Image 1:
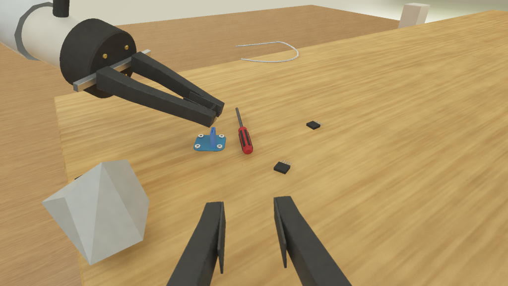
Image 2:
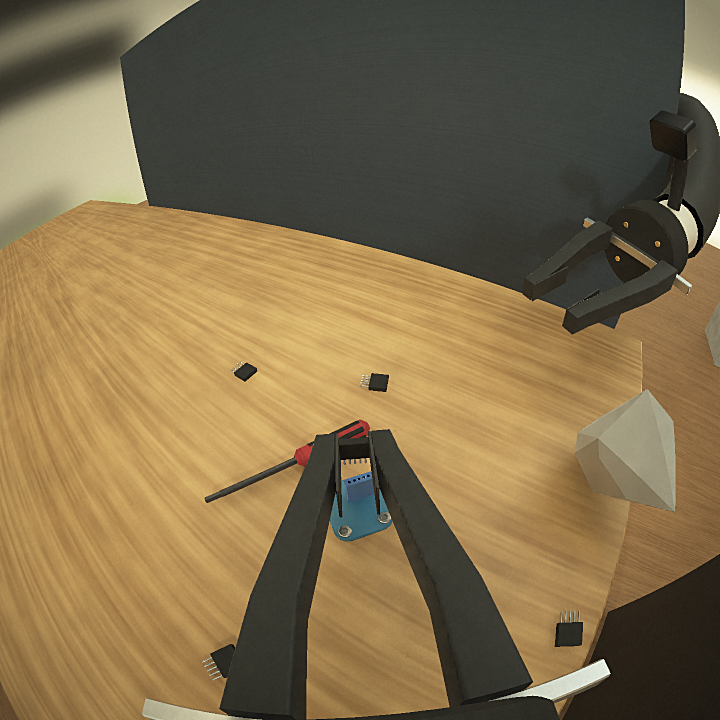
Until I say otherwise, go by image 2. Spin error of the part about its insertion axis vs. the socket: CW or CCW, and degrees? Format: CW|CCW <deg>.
CW 15.9

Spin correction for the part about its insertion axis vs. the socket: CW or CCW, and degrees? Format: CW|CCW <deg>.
CCW 15.9

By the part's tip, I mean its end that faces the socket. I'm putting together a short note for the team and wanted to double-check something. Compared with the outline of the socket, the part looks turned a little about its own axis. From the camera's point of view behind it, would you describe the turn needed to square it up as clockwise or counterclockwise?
Counterclockwise

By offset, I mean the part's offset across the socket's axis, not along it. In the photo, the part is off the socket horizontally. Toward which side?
The left side

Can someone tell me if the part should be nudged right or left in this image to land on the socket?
It should be nudged right.

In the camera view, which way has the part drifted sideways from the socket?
To the left

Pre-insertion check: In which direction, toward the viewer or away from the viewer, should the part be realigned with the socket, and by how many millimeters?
Toward the viewer, 2.8 mm

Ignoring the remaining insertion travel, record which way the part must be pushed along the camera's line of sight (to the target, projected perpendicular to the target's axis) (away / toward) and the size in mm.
Toward, 2.8 mm

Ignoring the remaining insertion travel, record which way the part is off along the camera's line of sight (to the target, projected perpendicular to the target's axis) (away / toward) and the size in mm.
Away, 2.8 mm
